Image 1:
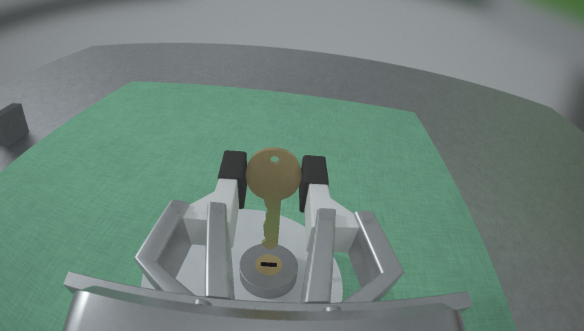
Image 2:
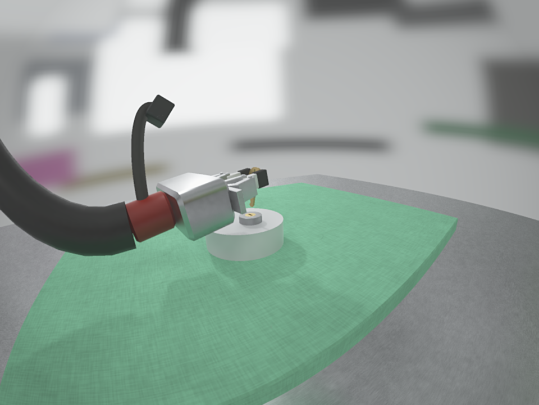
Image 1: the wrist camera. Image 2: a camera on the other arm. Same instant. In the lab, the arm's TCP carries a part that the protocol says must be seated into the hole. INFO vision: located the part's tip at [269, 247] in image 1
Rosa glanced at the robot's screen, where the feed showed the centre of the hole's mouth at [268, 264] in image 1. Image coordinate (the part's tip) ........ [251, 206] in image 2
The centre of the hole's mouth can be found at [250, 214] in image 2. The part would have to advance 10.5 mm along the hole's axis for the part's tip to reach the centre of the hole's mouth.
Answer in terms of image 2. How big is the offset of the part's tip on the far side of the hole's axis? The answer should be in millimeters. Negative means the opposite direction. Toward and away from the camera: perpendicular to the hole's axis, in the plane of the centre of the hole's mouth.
+1.7

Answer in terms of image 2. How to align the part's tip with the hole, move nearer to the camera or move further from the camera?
nearer

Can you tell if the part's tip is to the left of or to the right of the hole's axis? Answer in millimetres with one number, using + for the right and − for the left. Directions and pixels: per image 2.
+2.4

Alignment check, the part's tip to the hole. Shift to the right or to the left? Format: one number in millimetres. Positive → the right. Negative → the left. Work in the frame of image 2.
-2.4

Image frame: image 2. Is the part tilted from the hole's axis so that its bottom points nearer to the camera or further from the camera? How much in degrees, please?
nearer, 6 degrees

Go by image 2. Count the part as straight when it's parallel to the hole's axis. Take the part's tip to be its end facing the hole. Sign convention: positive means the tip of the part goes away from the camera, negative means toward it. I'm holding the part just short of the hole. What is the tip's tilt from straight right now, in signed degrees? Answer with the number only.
-6

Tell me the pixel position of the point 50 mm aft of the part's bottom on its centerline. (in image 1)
[274, 155]

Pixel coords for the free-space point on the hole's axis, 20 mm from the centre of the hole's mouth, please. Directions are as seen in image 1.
[270, 239]

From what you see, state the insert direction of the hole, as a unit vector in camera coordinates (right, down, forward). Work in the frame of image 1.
[-0.08, 0.83, 0.55]

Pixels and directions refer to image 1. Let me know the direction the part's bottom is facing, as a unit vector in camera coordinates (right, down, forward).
[-0.08, 0.93, 0.37]

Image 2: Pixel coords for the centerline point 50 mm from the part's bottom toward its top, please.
[255, 169]

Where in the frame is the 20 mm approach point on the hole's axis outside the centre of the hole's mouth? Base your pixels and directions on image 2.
[249, 200]

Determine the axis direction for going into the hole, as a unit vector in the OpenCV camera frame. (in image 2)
[0.03, 0.97, 0.25]

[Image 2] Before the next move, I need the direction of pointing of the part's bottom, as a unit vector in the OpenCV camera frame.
[-0.12, 0.98, 0.13]

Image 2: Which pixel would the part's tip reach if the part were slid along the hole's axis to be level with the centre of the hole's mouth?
[252, 214]

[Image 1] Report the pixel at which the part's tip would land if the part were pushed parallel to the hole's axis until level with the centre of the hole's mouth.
[268, 260]

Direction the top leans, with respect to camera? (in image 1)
Away from the camera.

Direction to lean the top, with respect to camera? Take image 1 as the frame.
Toward the camera.

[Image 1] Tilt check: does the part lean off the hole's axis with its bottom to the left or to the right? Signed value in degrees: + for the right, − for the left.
0
